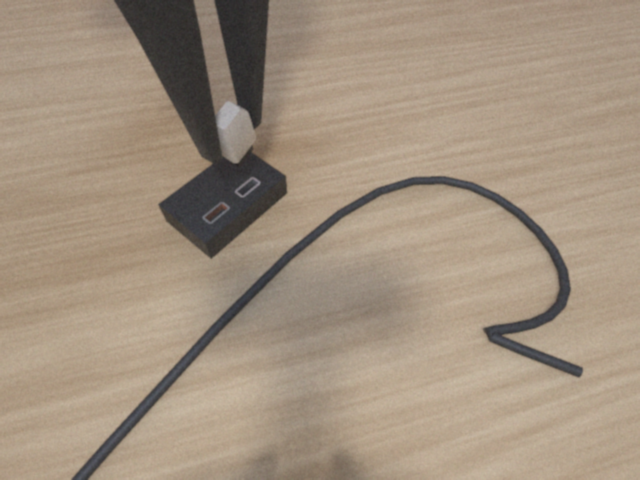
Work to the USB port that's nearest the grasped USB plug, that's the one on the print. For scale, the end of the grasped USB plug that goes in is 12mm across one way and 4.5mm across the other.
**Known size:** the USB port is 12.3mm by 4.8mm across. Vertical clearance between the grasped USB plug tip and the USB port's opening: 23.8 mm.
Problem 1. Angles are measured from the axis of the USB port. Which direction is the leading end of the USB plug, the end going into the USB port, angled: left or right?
right
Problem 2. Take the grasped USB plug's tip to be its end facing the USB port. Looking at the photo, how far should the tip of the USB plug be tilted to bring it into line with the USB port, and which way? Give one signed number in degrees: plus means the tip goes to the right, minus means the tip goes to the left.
-6°
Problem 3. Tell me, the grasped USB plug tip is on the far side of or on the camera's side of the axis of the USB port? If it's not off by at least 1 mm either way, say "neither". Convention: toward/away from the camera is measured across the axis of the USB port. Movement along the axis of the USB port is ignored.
neither
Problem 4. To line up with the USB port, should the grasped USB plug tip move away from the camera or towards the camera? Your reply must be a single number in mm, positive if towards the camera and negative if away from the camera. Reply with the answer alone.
0.1
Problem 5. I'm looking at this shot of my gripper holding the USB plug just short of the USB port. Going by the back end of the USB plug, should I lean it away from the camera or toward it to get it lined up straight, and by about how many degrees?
Away from the camera, 20°
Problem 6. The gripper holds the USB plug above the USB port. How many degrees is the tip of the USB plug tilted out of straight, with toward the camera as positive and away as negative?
-20°
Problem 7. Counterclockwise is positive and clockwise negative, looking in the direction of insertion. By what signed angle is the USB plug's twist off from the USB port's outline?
+6°
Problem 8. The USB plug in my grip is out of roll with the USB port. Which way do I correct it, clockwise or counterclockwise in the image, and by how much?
Clockwise, by 6°.
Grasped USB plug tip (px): (243, 156)
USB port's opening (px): (247, 187)
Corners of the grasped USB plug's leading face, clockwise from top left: (246, 144), (254, 149), (239, 167), (232, 163)
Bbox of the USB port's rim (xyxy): [236, 178, 258, 196]
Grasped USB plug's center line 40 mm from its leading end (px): (226, 116)
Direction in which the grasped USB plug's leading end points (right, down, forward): [0.00, 0.22, 0.98]
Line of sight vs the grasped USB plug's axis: 25°
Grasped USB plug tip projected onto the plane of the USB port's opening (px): (249, 186)
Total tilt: 20°
